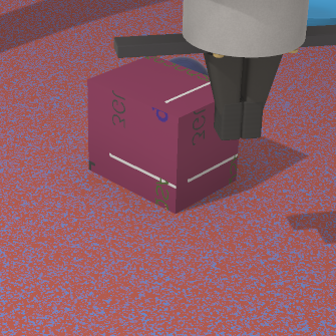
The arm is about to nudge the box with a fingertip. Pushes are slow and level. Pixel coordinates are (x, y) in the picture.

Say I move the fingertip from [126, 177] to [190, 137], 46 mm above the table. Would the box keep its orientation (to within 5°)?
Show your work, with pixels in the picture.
In the picture, it goes mostly right.
The center of mass is at [162, 130]. Projected to the push's height, it's at [163, 108].
The push's line passes below the center of mass.
Pushing right, below the center of mass, turns it counterclockwise.
Answer: No.
